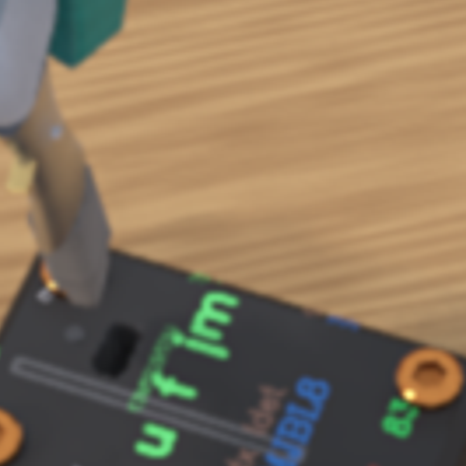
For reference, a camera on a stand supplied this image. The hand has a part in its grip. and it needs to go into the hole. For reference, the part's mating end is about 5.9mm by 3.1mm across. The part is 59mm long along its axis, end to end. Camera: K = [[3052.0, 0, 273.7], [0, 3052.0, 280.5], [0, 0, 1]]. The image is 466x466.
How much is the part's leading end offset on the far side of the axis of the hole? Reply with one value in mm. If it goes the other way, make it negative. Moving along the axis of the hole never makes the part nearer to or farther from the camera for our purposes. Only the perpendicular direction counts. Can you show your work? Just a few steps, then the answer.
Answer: Bottom at (90, 280), hole at (116, 349)
Gap along the axis ≈ 12.5 mm
Pushed straight in, it lands at (101, 344)
Its miss has a component of 7.5 px farther from the camera
Scale that way ≈ 8.09 px/mm
Offset = 7.5 / 8.09 = 0.9 mm
So: 0.9
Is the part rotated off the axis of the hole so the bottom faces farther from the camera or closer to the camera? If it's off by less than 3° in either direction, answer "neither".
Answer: farther
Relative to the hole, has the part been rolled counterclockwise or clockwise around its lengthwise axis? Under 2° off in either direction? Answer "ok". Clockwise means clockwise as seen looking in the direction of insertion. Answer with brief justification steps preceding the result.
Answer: Across its bottom, its midline runs from (75, 278) to (104, 282)
Matched to the hole, that would run from (76, 276) to (104, 285)
So it's rolled about 10° counterclockwise
So: counterclockwise
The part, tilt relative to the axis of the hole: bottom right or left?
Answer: right
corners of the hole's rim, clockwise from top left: (112, 319), (143, 329), (120, 378), (89, 368)
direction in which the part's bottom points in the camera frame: [0.09, 0.40, 0.91]
